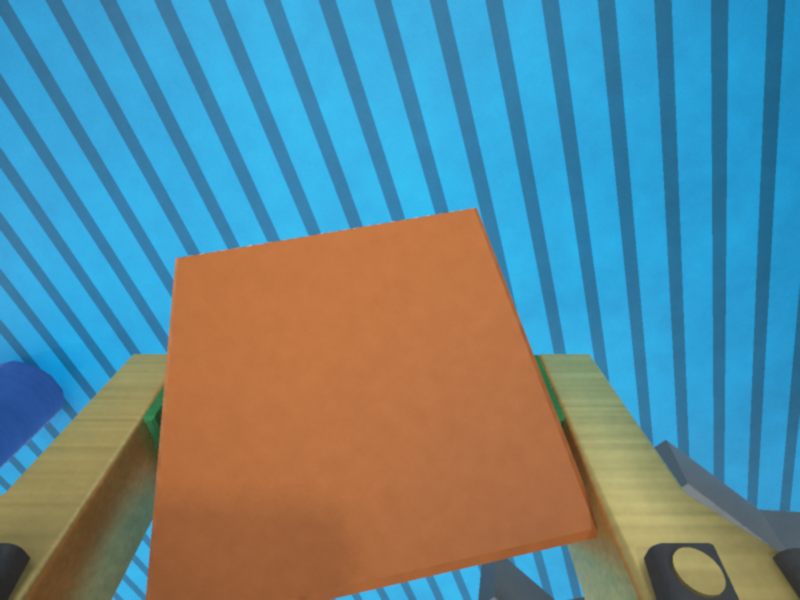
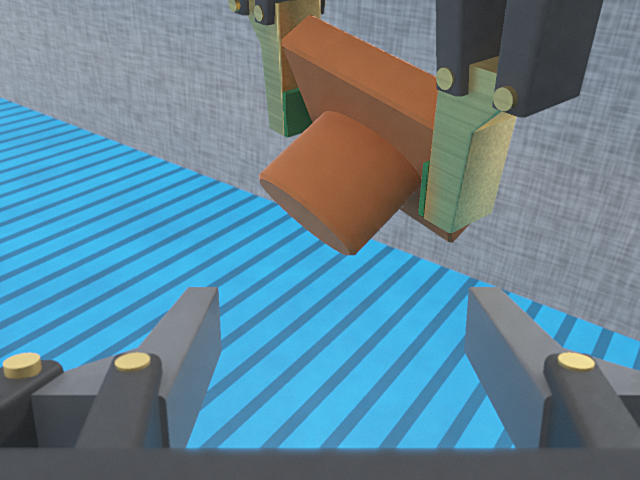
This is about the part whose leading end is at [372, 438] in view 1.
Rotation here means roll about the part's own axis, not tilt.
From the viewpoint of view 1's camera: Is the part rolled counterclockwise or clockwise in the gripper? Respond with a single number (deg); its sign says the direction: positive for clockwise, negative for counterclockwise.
-11
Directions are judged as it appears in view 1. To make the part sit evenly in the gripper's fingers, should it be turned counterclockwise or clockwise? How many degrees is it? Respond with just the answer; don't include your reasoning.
Clockwise, 11°
